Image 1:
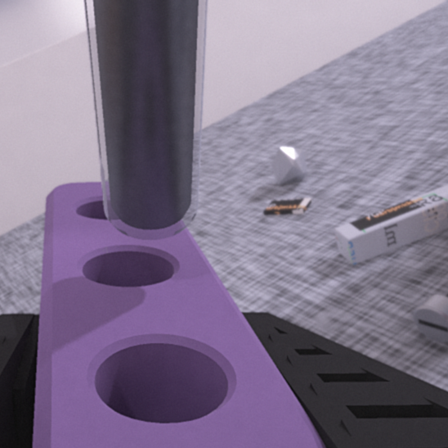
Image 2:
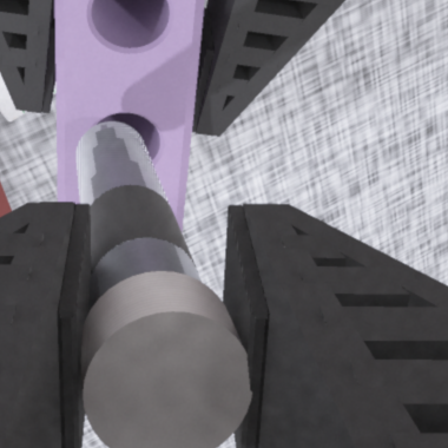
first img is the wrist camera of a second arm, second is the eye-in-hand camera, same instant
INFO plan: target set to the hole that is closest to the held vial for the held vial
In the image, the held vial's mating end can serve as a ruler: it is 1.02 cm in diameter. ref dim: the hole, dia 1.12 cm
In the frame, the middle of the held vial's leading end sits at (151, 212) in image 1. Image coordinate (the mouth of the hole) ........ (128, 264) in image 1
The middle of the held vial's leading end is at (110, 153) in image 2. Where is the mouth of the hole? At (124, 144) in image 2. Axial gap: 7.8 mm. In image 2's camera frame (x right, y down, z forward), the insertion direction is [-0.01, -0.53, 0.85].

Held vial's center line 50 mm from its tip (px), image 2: (151, 318)
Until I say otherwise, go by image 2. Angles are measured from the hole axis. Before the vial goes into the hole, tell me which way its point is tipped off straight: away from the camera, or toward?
Away
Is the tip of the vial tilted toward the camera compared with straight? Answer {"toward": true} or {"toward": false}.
{"toward": false}
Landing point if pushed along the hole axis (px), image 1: (149, 276)
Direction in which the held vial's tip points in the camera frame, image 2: [-0.12, -0.22, 0.97]
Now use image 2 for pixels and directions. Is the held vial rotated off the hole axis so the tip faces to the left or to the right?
Left
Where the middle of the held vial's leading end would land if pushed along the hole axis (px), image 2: (112, 124)
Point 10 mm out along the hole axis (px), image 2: (123, 183)
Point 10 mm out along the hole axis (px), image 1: (128, 183)
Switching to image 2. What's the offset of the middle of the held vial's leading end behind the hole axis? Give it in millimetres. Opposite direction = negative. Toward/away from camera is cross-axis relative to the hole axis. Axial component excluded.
-3.7
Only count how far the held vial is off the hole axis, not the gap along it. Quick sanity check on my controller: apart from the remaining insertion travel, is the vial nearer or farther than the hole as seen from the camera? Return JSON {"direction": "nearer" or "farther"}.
{"direction": "nearer"}
